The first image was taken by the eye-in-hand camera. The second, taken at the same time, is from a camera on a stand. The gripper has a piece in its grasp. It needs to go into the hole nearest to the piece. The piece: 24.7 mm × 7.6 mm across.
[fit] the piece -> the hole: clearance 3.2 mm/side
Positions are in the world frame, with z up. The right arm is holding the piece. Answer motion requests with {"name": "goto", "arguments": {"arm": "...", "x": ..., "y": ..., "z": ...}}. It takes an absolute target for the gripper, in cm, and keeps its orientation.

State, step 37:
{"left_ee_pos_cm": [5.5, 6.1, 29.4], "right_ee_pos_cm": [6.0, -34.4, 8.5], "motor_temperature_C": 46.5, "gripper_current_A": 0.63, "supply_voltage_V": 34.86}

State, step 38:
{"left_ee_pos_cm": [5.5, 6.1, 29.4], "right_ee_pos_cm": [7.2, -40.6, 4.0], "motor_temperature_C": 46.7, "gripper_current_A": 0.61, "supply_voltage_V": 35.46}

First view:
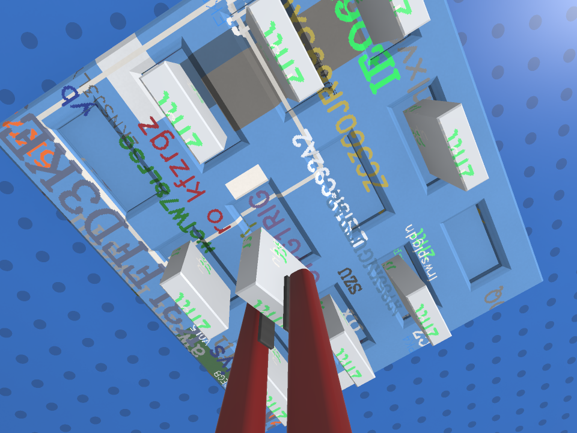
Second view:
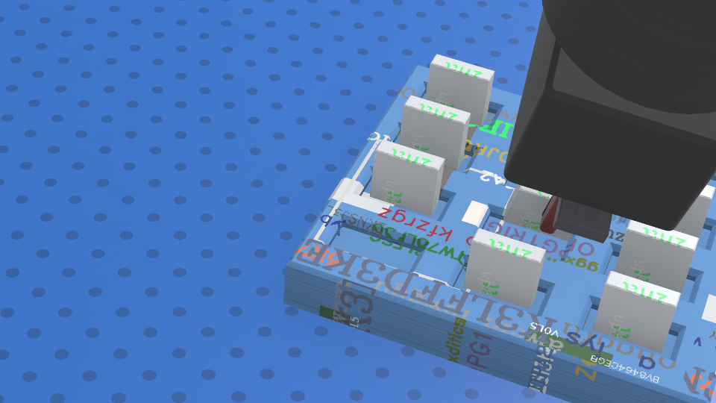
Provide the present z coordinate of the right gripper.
4.0

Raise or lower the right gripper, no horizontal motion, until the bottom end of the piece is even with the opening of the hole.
{"name": "goto", "arguments": {"arm": "right", "x": 7.2, "y": -40.6, "z": 3.2}}

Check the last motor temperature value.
46.7 C
